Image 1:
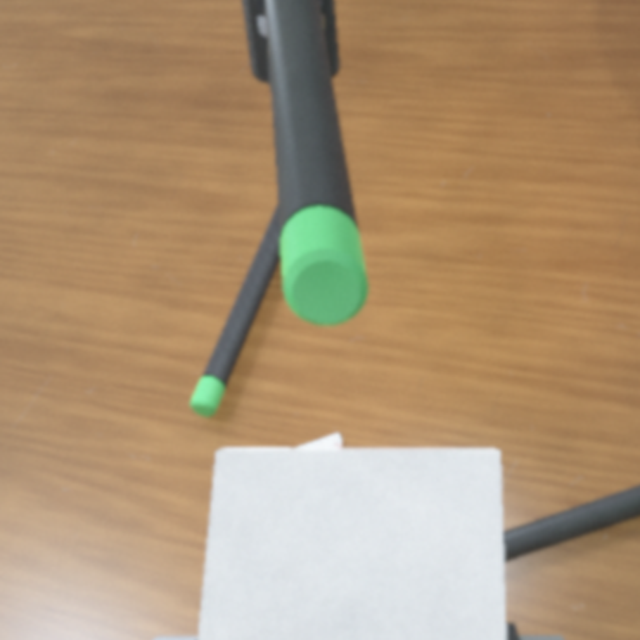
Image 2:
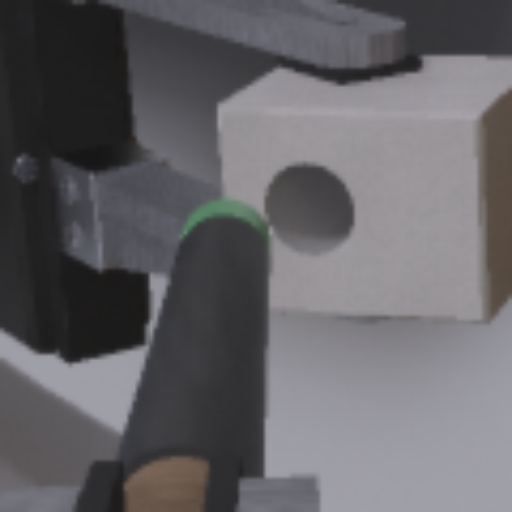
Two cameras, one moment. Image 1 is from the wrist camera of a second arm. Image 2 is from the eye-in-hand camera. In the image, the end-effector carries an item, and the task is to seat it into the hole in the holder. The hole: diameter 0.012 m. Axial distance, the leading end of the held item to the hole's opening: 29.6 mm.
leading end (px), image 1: (326, 292)
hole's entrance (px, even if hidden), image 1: (360, 507)
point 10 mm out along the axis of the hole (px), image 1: (362, 428)
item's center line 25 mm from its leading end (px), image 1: (315, 200)
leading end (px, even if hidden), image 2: (226, 241)
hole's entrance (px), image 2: (309, 209)
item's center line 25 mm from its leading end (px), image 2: (220, 281)
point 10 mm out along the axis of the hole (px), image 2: (282, 232)
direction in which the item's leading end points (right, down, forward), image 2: [-0.05, -0.27, 0.96]
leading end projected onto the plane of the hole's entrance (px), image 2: (314, 173)
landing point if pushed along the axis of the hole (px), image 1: (315, 512)

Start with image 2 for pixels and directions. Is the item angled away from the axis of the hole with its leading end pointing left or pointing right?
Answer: left

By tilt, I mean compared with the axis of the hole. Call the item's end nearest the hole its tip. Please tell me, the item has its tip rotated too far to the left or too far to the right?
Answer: Too far to the left.

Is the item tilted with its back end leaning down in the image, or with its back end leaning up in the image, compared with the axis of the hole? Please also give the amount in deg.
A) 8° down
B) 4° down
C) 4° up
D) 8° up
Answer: D

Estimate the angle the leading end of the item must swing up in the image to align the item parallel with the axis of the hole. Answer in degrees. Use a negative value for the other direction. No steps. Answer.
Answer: 8

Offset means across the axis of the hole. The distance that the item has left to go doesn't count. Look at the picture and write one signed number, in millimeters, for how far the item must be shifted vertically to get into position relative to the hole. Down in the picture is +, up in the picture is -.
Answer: +5 mm

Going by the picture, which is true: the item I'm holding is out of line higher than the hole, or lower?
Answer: higher

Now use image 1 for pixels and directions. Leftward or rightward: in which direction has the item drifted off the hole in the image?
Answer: Leftward

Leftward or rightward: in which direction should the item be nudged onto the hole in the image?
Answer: Rightward
